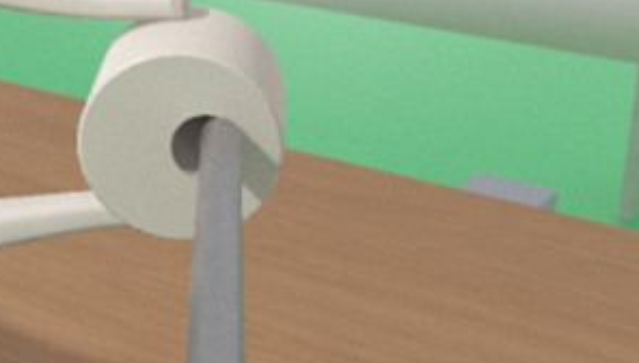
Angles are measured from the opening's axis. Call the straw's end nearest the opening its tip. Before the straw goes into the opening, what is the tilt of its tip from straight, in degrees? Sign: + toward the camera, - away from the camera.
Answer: -4°
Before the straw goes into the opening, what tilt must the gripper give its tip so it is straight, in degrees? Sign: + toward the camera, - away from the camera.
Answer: +4°
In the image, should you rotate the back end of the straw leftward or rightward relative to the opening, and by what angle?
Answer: Leftward, 2°
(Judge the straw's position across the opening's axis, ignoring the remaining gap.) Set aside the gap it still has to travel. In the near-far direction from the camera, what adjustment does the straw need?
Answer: Move it farther from the camera.
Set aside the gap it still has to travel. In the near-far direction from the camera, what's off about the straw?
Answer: It's too near the camera.
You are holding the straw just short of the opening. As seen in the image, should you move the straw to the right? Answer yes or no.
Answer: No
